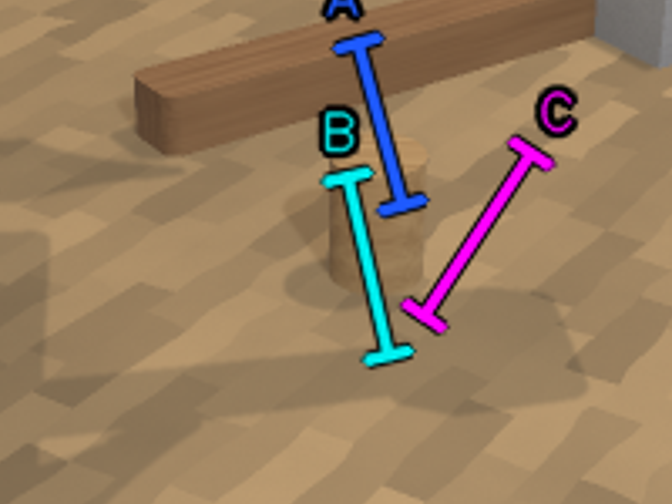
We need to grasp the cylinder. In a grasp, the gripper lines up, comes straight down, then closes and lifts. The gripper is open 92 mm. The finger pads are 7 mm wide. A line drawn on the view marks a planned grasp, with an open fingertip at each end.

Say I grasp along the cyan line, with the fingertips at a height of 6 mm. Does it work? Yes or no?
Yes
